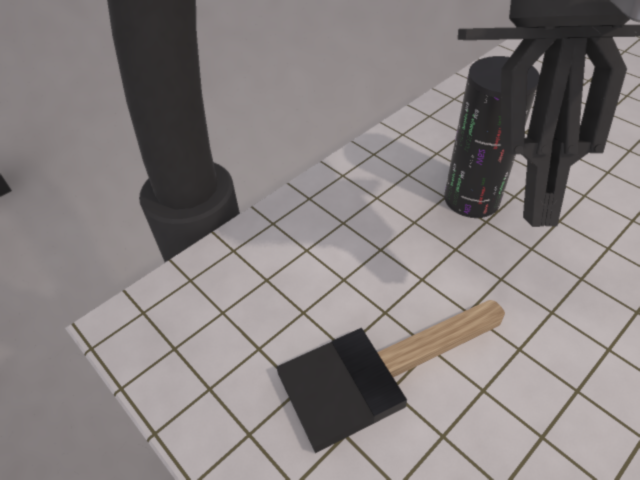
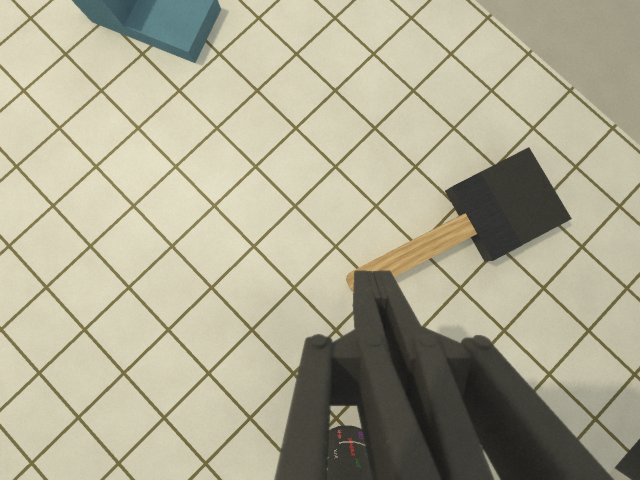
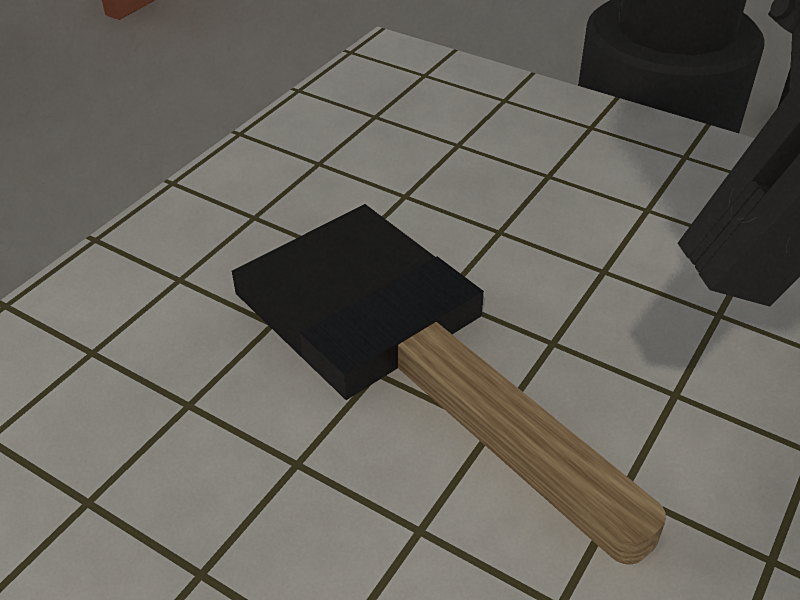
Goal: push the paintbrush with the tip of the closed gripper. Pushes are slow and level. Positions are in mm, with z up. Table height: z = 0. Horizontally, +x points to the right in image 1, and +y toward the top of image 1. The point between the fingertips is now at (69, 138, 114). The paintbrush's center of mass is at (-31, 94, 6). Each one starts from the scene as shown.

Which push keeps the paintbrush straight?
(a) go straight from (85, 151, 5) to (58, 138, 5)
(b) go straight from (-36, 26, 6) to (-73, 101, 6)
(a)

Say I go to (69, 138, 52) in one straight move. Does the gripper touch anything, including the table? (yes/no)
no

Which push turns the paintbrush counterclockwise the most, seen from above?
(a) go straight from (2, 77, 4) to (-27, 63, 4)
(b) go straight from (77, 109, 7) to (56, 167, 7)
(b)

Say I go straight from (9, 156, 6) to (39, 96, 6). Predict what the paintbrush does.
It slides, and turns clockwise by about 25° (seen from above).

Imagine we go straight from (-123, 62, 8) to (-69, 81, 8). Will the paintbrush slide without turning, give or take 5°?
Yes.

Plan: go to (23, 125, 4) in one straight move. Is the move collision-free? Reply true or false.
false

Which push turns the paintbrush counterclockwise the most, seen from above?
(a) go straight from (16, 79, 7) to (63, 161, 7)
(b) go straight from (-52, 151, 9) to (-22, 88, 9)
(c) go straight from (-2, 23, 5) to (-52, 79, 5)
(a)
